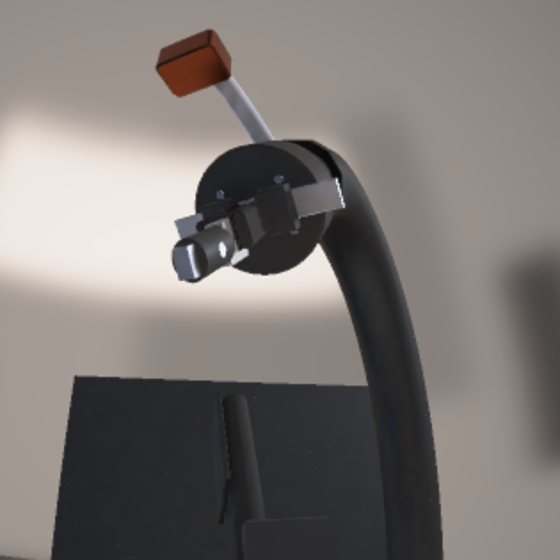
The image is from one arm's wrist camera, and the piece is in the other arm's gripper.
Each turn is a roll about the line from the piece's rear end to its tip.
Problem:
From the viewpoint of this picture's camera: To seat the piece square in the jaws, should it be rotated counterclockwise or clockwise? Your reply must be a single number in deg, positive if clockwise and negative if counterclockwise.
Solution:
-3
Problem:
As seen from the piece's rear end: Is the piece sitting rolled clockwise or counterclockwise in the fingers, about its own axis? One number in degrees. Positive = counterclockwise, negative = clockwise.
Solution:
+3
